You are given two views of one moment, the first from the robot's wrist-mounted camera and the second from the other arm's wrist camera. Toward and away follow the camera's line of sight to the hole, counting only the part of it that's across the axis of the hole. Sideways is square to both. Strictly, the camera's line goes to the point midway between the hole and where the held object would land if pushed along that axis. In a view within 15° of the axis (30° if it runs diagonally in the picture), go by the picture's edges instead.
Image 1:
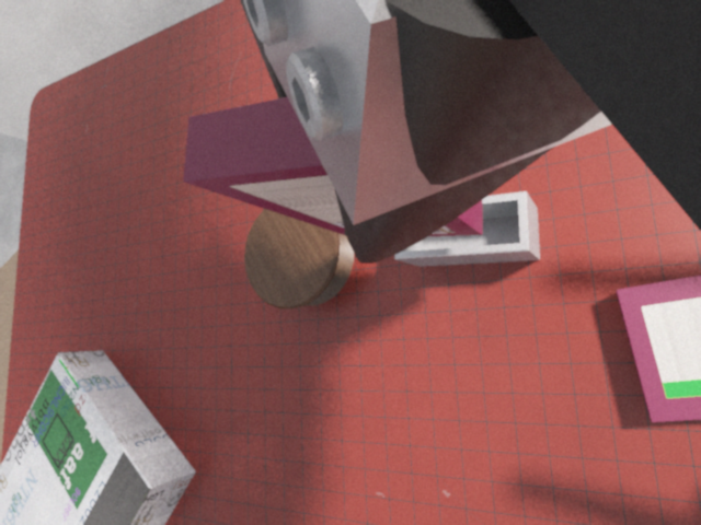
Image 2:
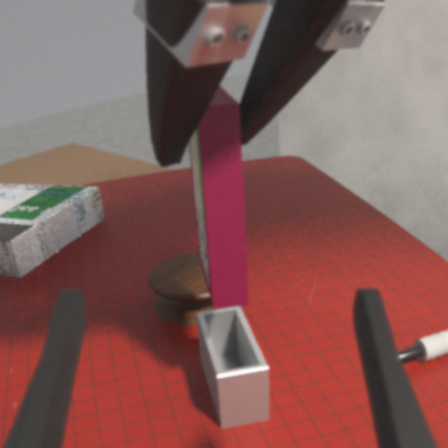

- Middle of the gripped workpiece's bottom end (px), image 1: (416, 216)
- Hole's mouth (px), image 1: (456, 227)
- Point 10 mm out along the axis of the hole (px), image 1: (446, 221)
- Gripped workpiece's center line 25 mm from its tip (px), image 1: (380, 196)
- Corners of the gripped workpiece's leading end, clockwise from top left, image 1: (358, 201), (482, 191), (482, 235), (357, 239)
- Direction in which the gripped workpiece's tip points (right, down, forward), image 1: [0.44, 0.13, 0.89]
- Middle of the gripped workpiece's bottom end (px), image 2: (222, 280)
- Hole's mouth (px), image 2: (229, 337)
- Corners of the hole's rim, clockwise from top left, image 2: (203, 314), (235, 309), (260, 364), (222, 371)
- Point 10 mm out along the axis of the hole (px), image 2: (228, 314)
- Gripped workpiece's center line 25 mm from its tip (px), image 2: (217, 216)
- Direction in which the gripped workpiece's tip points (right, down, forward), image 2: [0.06, 0.81, 0.58]
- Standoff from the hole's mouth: 21.2 mm
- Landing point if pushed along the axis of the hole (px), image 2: (225, 330)
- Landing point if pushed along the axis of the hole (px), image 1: (440, 229)
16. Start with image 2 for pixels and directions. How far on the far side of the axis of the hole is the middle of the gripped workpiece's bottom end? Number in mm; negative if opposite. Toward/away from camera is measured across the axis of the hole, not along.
5.0
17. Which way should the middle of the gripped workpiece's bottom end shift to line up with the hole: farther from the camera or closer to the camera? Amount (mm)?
5.0 mm closer
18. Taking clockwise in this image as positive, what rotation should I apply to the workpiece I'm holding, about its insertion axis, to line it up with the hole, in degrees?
-2°
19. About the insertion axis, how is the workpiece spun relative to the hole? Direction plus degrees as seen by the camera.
CW 2°
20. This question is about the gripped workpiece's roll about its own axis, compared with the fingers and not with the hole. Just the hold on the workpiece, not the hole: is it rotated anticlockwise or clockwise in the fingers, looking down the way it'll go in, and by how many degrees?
Clockwise, 31°
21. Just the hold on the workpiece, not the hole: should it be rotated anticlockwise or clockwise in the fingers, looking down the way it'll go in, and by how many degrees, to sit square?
Anticlockwise, 31°
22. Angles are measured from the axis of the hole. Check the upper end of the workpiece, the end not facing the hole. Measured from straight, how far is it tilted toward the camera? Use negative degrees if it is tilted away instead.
2°
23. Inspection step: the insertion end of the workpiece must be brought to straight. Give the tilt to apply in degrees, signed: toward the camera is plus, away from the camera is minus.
2°
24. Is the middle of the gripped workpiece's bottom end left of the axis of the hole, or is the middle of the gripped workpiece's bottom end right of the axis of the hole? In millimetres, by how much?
1.3 mm left
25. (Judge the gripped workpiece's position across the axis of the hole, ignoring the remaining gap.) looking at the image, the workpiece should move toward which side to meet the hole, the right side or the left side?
the right side
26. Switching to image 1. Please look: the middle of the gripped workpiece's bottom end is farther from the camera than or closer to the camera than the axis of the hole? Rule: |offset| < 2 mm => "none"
Farther
